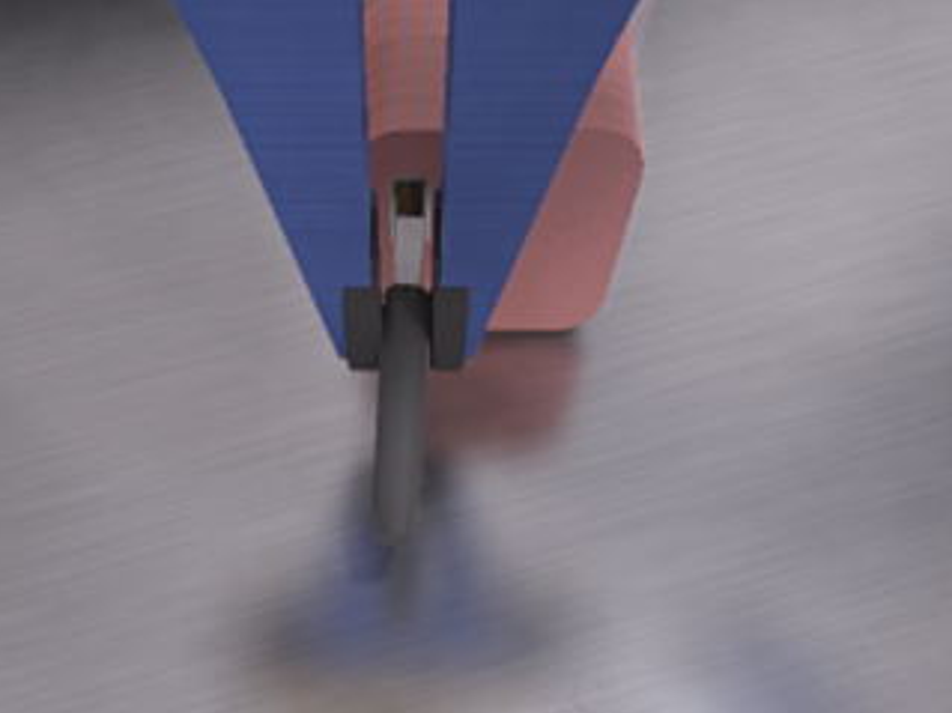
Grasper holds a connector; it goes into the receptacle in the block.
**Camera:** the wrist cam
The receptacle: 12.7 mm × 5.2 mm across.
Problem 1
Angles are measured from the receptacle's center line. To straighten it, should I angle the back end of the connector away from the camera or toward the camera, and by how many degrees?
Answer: Toward the camera, 13 degrees
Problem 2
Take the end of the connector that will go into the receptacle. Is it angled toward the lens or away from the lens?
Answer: Toward the lens
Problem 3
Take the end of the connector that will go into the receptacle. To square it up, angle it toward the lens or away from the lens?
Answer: Away from the lens
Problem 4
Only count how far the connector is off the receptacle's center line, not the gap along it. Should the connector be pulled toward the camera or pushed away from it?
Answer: pulled
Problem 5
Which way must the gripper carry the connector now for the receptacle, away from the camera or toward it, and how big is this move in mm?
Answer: Toward the camera, 2.4 mm.
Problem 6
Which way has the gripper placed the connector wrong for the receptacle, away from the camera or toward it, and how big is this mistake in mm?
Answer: Away from the camera, 2.4 mm.
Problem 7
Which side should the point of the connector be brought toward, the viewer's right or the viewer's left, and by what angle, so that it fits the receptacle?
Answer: The viewer's left, 3°
